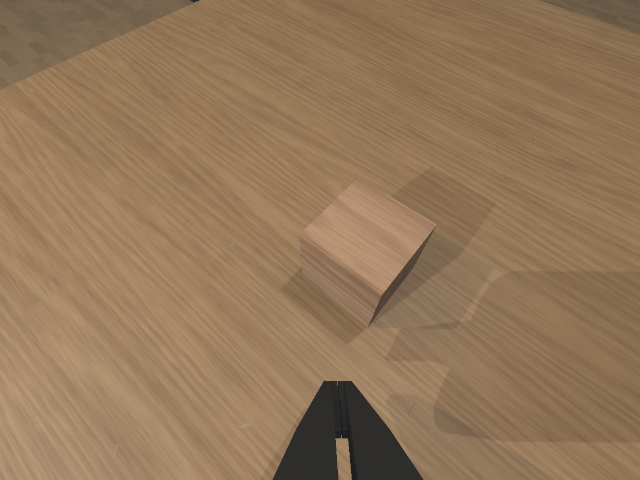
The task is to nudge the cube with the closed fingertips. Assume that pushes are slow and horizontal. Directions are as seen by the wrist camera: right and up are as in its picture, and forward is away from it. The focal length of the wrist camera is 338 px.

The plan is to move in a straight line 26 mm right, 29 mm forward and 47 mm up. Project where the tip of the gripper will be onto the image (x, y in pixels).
(388, 262)

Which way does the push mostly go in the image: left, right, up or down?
up

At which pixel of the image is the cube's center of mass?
(363, 253)

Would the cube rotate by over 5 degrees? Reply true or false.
true
